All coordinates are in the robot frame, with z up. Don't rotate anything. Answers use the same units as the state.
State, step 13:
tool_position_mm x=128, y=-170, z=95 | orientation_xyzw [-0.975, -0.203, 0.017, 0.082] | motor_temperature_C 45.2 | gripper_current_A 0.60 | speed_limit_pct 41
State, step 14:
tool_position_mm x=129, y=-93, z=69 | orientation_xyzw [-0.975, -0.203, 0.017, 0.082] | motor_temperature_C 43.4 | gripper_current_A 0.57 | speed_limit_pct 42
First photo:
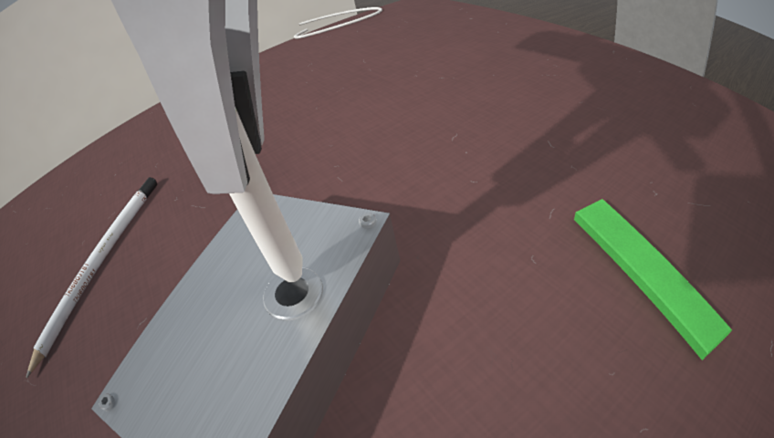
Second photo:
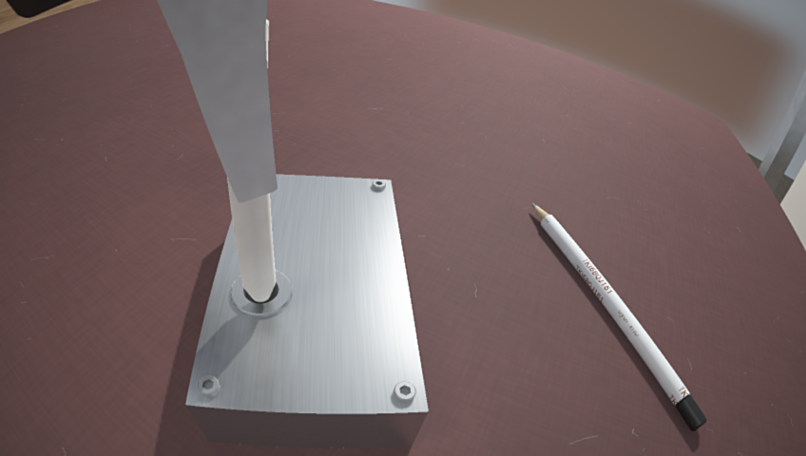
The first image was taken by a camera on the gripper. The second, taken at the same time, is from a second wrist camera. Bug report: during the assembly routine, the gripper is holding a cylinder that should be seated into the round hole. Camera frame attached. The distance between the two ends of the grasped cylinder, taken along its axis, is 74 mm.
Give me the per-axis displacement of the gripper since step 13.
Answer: x=1, y=77, z=-26
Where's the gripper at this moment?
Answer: x=129, y=-93, z=69
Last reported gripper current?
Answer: 0.57 A
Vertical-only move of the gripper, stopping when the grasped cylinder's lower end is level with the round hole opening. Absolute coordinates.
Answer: x=129, y=-93, z=66
